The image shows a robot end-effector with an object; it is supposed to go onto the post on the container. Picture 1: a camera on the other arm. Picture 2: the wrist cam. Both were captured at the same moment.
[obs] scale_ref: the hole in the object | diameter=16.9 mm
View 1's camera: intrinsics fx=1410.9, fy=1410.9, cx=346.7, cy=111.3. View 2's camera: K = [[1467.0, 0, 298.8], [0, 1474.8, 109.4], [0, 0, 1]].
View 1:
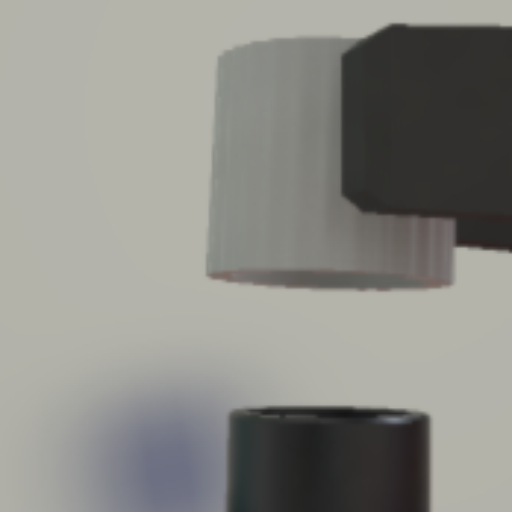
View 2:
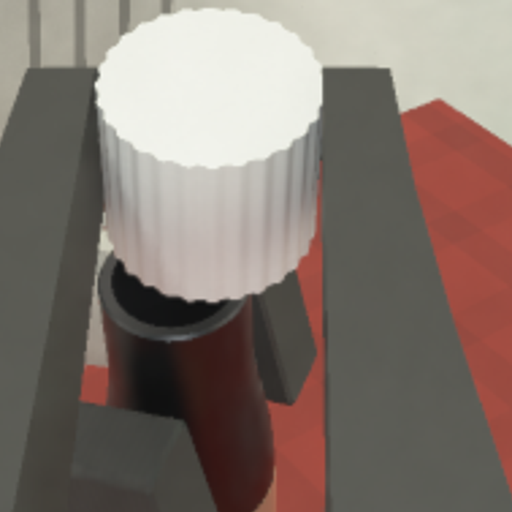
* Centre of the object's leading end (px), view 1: (329, 280)
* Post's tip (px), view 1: (329, 411)
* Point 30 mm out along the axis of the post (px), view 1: (335, 48)
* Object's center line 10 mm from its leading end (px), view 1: (333, 164)
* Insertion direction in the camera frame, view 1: [-0.01, 0.99, -0.15]
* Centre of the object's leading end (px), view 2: (211, 218)
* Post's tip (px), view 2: (174, 277)
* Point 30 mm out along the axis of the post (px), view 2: (155, 64)
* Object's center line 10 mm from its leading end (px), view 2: (211, 149)
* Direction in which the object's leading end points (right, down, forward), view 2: [-0.04, 0.71, 0.70]
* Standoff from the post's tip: 10.7 mm
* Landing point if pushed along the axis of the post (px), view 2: (215, 287)
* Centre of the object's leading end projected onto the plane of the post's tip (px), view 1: (327, 408)
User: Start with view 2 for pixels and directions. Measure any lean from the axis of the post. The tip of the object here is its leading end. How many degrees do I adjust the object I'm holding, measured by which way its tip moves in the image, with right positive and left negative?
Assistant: 2°
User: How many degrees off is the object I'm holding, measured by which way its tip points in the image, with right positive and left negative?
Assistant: -2°
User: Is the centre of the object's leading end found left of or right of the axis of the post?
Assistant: Right
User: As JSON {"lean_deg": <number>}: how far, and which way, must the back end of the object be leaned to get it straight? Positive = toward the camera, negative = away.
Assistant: {"lean_deg": -2}
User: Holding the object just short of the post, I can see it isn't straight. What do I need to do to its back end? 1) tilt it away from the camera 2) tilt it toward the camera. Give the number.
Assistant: 1
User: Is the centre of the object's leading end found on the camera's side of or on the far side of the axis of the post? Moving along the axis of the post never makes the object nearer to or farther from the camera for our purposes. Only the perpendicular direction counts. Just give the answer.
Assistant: Camera's side
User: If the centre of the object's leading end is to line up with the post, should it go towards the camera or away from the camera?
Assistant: Away
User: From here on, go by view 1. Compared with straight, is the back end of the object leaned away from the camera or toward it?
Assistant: Away from the camera
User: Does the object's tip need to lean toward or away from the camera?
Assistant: It needs to lean away from the camera.
